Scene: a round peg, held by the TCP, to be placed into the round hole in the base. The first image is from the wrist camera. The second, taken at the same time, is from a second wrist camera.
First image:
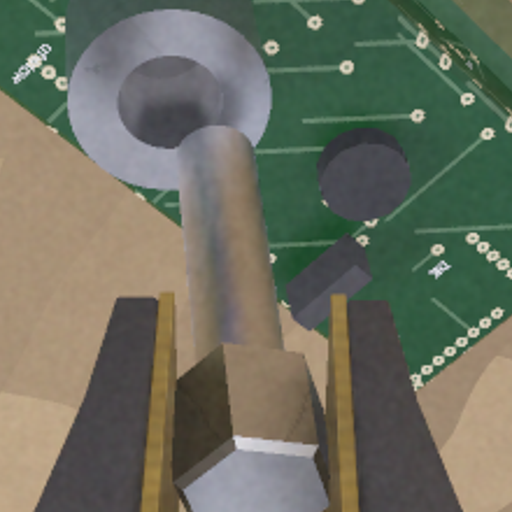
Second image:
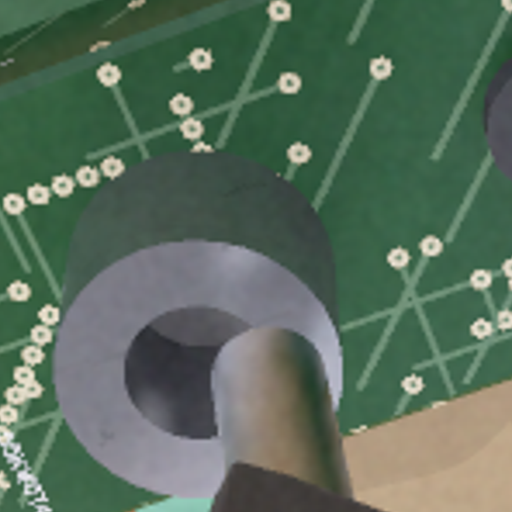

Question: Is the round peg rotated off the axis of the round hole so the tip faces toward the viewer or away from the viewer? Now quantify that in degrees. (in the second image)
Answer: toward, 3°
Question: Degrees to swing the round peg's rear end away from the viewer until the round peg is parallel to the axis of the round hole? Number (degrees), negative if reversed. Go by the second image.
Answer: -3
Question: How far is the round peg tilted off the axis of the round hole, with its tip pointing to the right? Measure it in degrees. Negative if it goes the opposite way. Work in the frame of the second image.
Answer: -5
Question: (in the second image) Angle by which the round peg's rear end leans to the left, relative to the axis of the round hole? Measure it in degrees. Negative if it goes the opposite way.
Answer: -5
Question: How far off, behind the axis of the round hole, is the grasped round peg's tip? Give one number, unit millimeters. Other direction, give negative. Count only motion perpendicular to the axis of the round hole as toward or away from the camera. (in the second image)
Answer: -1.7
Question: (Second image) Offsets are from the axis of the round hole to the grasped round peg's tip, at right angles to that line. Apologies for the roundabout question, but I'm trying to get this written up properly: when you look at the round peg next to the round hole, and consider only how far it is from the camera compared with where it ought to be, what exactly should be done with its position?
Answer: Move it farther from the camera
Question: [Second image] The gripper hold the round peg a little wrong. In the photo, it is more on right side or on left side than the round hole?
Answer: Right side
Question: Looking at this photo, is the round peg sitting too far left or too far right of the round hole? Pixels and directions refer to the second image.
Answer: It's sitting too far right.
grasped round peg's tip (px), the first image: [215, 157]
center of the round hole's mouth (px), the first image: [170, 103]
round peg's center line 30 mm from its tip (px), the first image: [253, 463]
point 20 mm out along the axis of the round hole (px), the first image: [190, 260]
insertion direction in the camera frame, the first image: [-0.12, -0.63, 0.76]
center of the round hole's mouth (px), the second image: [198, 373]
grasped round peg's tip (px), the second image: [268, 377]
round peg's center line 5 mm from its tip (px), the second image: [278, 429]
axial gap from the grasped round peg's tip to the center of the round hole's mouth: 3.7 mm
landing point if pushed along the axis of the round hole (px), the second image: [267, 344]
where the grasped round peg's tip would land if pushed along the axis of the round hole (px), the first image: [211, 131]
